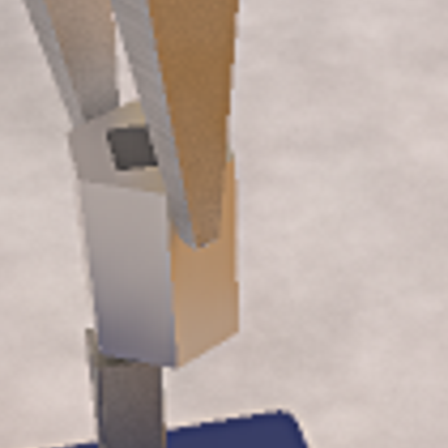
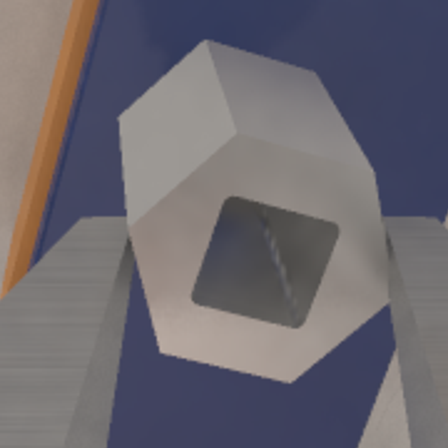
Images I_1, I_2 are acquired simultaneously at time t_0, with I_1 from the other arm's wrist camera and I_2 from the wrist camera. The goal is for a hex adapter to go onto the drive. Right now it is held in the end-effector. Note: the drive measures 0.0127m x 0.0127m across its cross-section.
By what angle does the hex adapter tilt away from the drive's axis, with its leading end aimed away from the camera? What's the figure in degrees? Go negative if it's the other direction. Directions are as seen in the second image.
-2

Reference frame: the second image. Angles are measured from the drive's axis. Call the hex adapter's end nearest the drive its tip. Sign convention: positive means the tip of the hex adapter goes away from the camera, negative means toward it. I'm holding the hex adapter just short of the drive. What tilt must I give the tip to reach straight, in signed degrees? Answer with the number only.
2

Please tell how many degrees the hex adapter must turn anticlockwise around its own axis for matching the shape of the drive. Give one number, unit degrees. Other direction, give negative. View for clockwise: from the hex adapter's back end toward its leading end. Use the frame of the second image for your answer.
1

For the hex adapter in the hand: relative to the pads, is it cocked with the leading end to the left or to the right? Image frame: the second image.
Left

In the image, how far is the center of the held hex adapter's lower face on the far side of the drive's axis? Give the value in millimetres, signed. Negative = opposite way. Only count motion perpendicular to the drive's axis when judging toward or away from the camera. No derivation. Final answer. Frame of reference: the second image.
-8

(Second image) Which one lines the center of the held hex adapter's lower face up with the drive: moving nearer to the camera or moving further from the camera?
Further

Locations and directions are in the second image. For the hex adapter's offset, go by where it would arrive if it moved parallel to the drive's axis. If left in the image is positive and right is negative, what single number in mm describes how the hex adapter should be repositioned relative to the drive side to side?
+3 mm

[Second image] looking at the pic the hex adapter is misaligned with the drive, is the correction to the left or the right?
to the left

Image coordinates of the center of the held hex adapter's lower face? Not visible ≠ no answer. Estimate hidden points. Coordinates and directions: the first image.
(162, 319)

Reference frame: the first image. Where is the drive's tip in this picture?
(122, 343)

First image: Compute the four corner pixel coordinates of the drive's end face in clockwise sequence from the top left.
(83, 329), (148, 319), (162, 358), (95, 369)

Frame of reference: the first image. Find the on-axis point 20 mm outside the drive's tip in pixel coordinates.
(114, 252)

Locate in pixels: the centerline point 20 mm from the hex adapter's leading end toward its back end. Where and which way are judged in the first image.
(155, 229)

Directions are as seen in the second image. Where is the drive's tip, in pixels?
(219, 198)

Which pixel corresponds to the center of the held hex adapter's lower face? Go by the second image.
(228, 147)

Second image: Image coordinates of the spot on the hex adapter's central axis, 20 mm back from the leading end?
(246, 204)

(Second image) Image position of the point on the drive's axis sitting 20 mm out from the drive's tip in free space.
(232, 256)

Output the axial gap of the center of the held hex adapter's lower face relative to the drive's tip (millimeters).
3

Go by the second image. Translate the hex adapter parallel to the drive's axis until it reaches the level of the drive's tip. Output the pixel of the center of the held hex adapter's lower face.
(226, 140)

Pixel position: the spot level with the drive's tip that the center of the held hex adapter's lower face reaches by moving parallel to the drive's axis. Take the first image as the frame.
(163, 332)
